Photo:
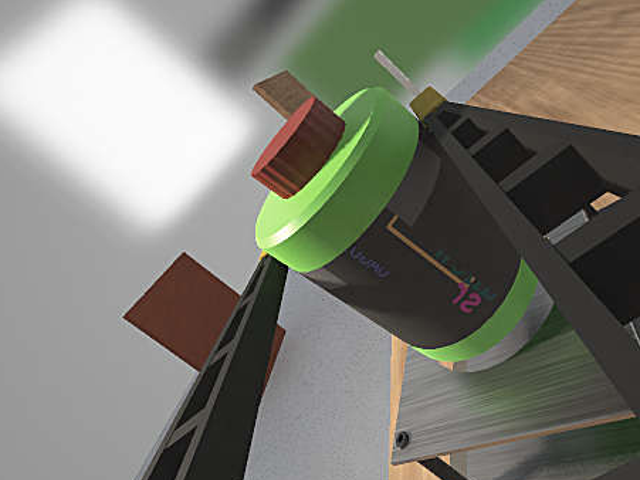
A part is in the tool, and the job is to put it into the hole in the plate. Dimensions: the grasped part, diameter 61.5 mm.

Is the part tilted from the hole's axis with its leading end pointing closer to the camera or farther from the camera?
farther
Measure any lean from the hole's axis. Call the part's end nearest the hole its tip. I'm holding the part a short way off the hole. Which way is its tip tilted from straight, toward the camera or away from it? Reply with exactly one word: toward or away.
away
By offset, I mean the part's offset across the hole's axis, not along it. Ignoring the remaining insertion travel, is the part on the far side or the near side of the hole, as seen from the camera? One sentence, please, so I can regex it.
It is on the near side.
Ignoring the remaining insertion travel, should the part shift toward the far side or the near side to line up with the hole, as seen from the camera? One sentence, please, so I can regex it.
It should shift toward the far side.
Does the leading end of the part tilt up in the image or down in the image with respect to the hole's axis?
up
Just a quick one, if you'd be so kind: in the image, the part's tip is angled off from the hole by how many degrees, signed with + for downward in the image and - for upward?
-3°
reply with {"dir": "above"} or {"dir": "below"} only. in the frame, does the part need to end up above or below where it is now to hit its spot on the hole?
{"dir": "above"}
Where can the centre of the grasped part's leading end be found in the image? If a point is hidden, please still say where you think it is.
[464, 277]
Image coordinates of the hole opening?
[483, 291]
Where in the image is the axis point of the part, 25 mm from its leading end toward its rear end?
[419, 241]
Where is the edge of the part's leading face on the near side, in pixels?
[516, 323]
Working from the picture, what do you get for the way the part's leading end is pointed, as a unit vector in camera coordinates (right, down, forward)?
[0.74, 0.60, 0.30]
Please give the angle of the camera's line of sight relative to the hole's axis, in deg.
54
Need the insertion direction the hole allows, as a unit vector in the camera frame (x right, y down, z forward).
[0.73, 0.66, 0.16]
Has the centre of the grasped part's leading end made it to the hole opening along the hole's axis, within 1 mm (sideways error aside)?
no
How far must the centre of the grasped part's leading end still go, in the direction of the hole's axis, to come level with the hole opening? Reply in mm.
11.5 mm
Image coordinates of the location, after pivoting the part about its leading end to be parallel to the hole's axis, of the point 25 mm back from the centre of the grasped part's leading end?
[417, 235]
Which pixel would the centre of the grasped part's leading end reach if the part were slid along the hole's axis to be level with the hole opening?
[485, 296]
